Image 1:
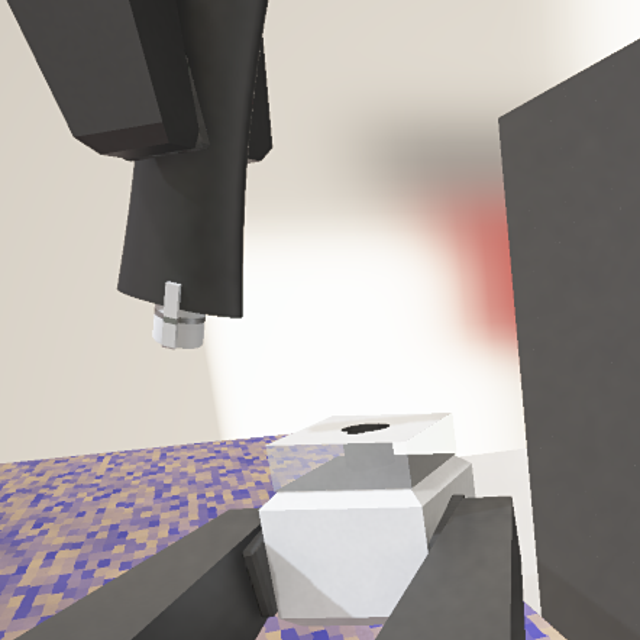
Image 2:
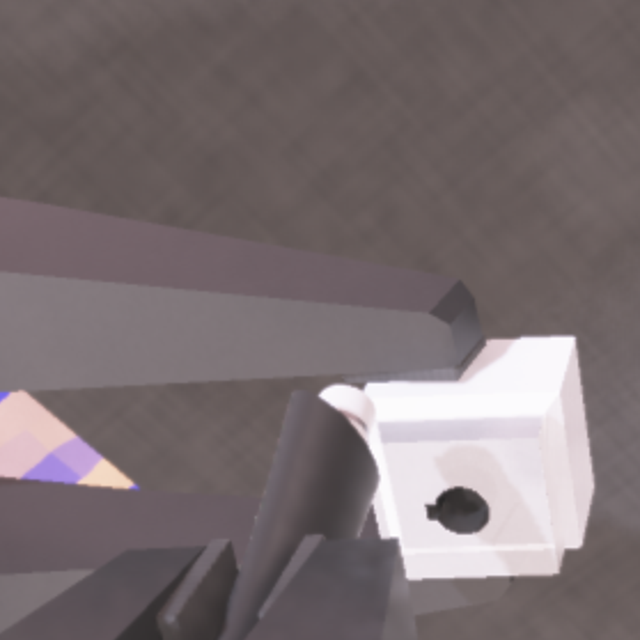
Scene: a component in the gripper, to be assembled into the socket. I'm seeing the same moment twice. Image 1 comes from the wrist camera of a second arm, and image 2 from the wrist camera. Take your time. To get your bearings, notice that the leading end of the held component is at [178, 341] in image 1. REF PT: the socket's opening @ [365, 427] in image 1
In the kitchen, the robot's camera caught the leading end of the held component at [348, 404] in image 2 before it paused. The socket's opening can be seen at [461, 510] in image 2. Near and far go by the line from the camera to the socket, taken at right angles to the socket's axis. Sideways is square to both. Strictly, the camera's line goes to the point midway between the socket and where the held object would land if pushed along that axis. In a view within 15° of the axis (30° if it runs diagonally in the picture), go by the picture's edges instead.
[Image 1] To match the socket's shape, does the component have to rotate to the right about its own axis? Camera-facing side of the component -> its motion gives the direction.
no
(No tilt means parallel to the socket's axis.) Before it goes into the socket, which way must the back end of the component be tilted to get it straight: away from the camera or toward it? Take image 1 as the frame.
The back end must be tilted 13° away from the camera.
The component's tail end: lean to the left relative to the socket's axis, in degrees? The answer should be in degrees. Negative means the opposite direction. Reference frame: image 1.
-14
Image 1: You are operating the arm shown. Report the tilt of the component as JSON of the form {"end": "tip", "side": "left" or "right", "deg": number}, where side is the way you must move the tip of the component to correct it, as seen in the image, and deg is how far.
{"end": "tip", "side": "right", "deg": 14}
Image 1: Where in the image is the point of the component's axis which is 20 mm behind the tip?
[191, 173]
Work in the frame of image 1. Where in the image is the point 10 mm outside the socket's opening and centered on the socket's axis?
[354, 350]
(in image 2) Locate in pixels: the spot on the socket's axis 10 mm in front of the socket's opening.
[444, 560]
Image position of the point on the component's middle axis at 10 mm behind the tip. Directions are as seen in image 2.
[322, 484]
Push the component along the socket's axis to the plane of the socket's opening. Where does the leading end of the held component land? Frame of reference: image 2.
[378, 349]
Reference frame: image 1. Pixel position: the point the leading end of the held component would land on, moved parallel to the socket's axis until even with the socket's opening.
[198, 440]
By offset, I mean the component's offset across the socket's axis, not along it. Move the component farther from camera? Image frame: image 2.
Yes
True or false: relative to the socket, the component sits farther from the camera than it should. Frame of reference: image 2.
False
